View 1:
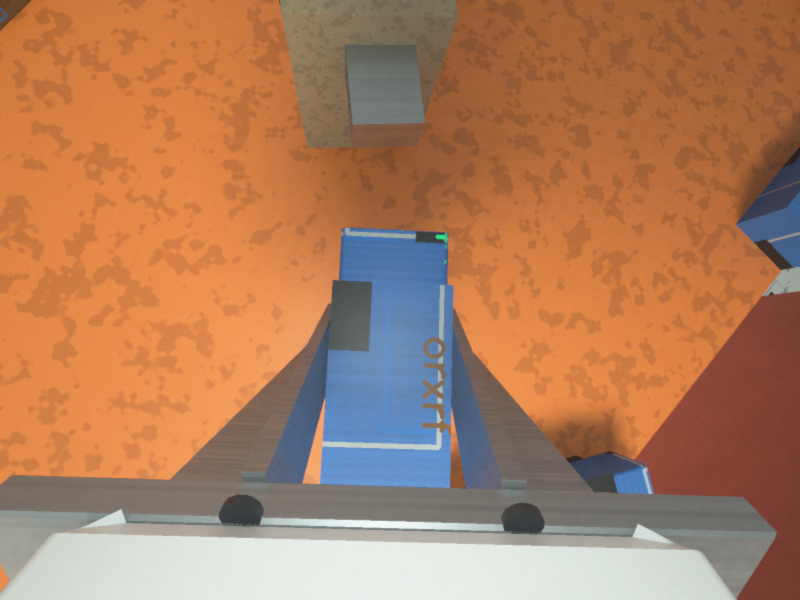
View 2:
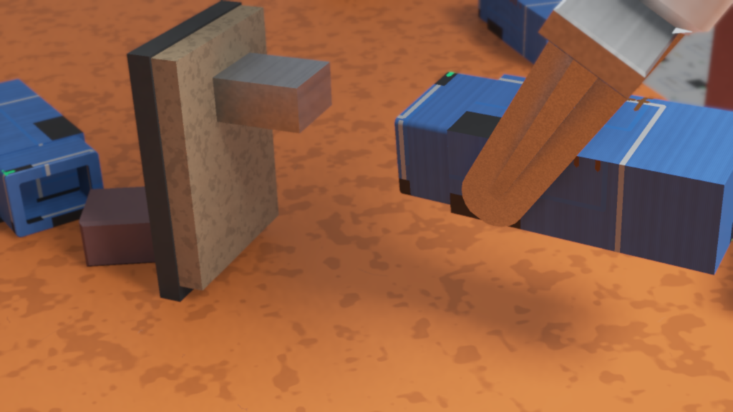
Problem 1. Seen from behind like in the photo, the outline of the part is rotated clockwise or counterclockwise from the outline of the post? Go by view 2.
counterclockwise

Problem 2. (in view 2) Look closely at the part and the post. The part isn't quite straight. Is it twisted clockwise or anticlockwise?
anticlockwise

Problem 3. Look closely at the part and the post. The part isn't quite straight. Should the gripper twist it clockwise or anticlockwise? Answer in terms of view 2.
clockwise

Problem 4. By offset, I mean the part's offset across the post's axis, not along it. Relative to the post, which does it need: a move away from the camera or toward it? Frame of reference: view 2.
toward

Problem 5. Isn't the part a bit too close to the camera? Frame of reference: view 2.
No

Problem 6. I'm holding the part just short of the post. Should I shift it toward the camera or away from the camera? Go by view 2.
I should shift it toward the camera.

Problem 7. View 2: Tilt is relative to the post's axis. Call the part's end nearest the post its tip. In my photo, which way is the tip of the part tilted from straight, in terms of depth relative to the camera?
Away from the camera

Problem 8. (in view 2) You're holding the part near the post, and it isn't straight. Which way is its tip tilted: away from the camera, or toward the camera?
away

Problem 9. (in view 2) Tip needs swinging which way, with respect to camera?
Toward the camera.

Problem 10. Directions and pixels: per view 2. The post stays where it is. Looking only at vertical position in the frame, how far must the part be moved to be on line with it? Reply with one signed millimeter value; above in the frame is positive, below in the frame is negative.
+4.9 mm

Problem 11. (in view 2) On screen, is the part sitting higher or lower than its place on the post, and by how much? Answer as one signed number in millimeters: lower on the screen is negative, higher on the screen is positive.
-4.9 mm

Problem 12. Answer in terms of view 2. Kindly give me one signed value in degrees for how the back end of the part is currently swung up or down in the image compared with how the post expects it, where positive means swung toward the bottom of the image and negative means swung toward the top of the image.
+3°

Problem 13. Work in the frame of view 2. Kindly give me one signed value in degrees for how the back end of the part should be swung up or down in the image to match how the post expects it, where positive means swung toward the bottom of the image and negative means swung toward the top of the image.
-3°

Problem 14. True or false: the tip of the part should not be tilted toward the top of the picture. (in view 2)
True
